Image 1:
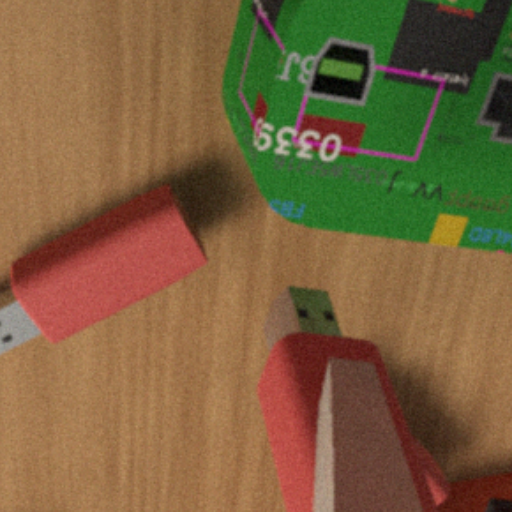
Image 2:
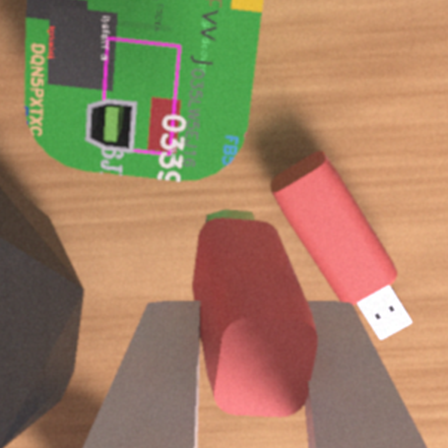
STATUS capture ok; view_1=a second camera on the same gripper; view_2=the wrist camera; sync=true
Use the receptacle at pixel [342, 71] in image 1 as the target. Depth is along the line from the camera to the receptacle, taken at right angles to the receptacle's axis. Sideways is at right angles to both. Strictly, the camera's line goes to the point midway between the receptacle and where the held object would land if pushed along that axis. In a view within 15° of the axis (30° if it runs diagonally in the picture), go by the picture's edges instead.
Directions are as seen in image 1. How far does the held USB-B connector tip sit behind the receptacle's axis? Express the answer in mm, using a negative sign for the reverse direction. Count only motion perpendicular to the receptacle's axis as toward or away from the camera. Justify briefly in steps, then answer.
Image 1: leading end at (298, 308), receptacle at (342, 71)
Image 2: leading end at (226, 231), receptacle at (110, 125)
Let g be the gap along the axis, d the offset away from image 1's camera, and s the offset to the right in image 1
s ≈ -21.0 mm
In image 1 it looks 20.9 mm out along the axis: 0.46 g + 0.88 d + 0.12 s = 20.9
In image 2 it looks 7.4 mm out along the axis: 0.27 g - 0.85 d - 0.44 s = 7.4
Solving: g = 29.1 mm, d = 11.4 mm
Answer: 11.4
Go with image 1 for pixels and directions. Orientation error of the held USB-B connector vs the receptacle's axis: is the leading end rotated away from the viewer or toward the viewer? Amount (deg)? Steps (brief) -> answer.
Leading end at (298, 308)
10 mm back along its center line: (314, 358)
If it were straight, that would be at (317, 352)
The difference has a component of 4.3 px away from the viewer
At about 6.1 px/mm, that's 4.3 / 6.1 = 0.7 mm
Its rear end leans asin(0.7 / 10) = 4° that way, so its leading end points toward the viewer
Answer: toward, 4°
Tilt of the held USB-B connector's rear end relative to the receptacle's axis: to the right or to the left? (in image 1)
left
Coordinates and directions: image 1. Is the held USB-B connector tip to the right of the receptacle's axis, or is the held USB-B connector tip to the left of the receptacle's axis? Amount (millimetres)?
left, 21.0 mm
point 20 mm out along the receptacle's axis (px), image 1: (384, 131)
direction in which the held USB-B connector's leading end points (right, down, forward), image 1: [-0.20, -0.70, 0.68]
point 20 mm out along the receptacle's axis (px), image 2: (97, 154)
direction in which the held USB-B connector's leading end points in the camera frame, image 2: [-0.11, -0.42, 0.90]
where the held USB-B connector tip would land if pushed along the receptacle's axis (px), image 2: (226, 178)
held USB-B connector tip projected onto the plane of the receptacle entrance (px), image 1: (252, 203)
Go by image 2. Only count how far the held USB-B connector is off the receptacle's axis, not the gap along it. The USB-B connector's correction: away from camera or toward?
Toward the camera.
